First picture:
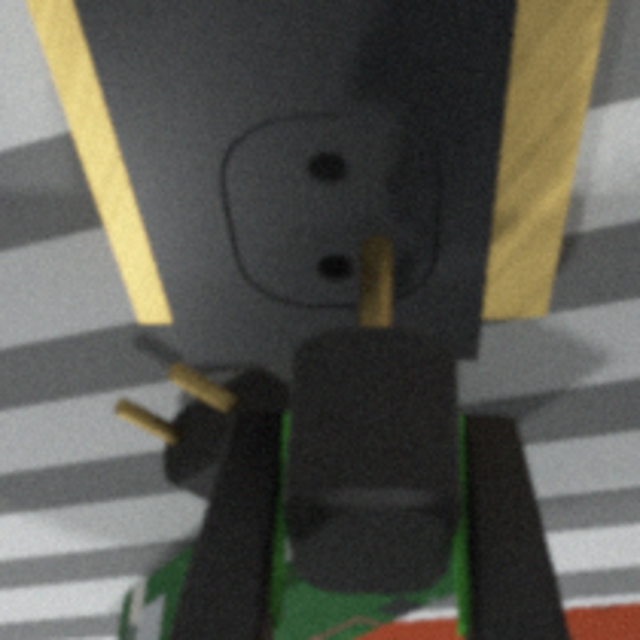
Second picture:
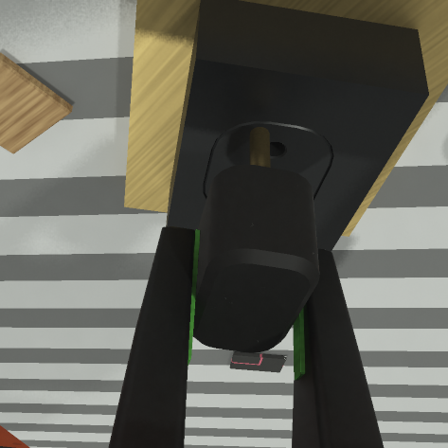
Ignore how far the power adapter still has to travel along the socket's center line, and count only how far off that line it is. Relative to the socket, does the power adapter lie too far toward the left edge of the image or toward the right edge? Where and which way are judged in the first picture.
It lies too far toward the right edge.

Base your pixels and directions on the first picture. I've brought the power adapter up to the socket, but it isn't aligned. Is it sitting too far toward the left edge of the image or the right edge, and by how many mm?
The right edge, 6 mm

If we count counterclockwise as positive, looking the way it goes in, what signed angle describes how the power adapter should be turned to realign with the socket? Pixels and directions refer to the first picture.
2°

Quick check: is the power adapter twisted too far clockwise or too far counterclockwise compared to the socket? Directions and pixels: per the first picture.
clockwise

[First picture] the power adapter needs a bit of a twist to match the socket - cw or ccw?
ccw

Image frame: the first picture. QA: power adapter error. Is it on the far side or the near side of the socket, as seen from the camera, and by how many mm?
Far side, 8 mm

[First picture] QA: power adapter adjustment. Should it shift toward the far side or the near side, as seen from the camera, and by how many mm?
Near side, 8 mm

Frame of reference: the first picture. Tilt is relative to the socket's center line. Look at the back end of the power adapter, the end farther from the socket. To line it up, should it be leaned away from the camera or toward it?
Toward it

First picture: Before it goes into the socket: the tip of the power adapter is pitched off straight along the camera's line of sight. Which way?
Toward the lens
